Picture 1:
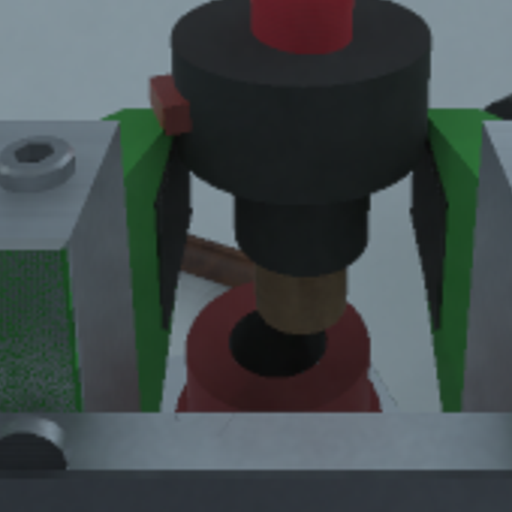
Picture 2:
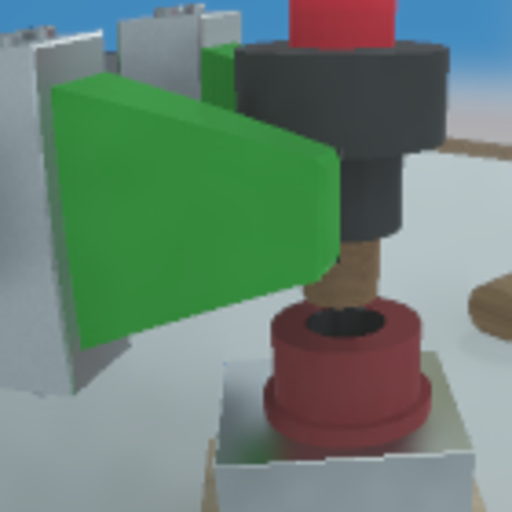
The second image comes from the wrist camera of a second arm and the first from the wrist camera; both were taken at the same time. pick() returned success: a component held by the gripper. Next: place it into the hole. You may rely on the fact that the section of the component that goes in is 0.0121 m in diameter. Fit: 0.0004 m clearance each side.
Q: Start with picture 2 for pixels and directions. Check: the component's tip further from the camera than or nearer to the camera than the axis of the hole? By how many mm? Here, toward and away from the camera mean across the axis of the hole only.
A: nearer, 3.0 mm
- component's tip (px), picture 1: [301, 302]
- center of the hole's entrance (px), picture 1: [278, 340]
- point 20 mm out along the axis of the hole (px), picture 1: [277, 212]
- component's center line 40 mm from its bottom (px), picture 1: [301, 22]
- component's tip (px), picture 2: [340, 294]
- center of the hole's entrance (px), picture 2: [346, 321]
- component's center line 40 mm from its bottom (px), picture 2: [342, 38]
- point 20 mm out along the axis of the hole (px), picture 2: [344, 203]
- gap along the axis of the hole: 5.9 mm
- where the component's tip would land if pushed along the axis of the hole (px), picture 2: [341, 328]
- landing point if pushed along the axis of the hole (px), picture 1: [301, 339]
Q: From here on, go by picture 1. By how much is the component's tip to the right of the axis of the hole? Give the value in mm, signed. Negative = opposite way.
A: 3.1
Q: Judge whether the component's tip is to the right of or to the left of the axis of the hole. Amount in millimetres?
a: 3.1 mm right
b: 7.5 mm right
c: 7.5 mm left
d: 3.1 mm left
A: a
